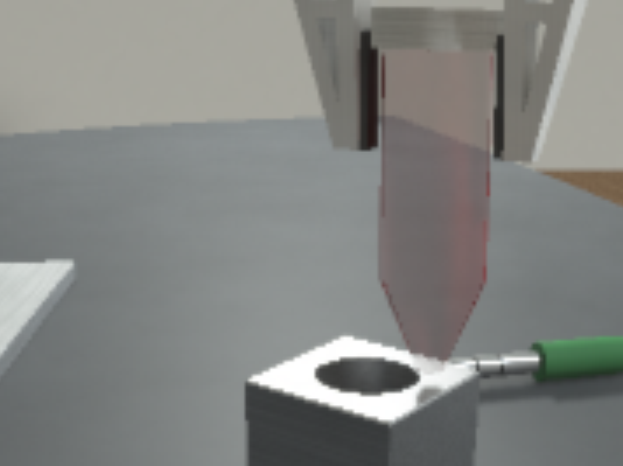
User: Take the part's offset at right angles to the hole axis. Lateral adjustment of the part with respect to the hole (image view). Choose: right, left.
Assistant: Left
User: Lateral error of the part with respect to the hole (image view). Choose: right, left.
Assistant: Right
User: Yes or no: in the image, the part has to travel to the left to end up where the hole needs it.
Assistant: Yes
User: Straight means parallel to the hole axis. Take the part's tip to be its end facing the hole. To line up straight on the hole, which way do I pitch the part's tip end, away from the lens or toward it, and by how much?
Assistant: Away from the lens, 3°
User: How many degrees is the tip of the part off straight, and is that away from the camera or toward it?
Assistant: 3°, toward the camera
